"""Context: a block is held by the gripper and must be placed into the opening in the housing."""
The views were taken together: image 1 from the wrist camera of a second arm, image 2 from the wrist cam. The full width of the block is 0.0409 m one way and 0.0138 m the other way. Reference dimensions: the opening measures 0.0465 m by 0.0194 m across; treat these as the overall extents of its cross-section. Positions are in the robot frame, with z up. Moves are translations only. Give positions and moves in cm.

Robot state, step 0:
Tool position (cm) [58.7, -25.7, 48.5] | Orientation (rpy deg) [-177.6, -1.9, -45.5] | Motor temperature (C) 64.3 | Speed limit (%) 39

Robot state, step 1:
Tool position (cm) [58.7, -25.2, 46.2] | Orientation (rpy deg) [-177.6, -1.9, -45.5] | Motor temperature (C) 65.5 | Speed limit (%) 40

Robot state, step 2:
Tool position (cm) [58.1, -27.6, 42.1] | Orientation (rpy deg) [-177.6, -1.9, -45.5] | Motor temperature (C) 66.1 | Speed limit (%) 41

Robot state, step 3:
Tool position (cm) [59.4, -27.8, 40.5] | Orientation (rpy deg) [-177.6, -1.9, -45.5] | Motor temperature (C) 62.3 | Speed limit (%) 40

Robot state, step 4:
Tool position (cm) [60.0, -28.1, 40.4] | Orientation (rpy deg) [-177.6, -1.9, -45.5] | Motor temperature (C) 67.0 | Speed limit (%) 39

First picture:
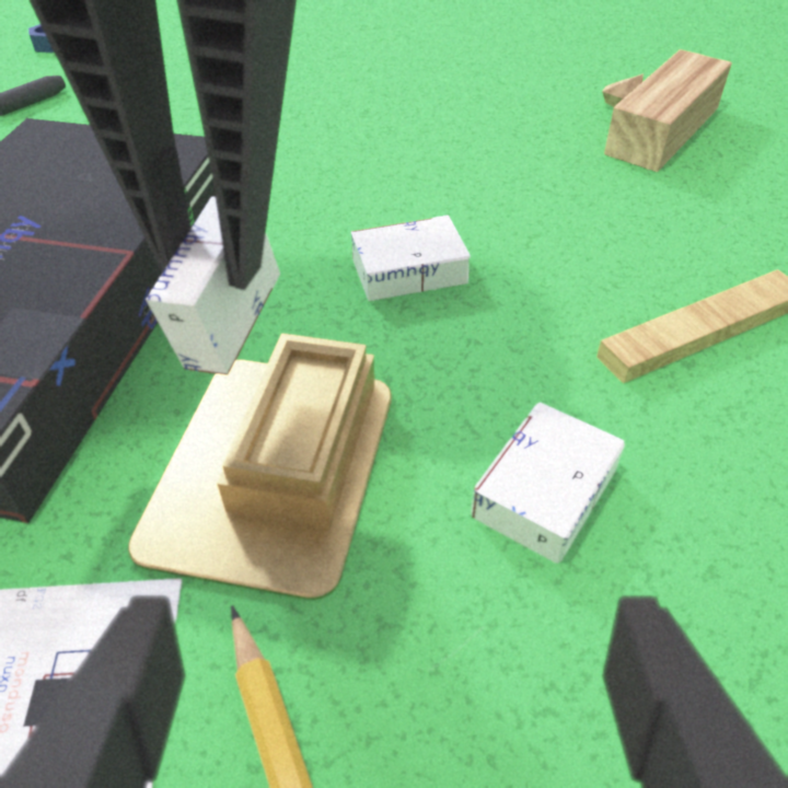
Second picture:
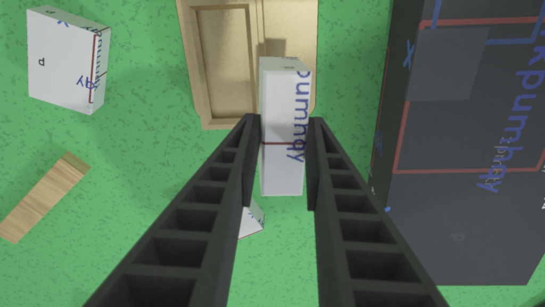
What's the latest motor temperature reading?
67.0 C
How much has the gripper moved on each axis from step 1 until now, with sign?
[1.3, -2.9, -5.8]
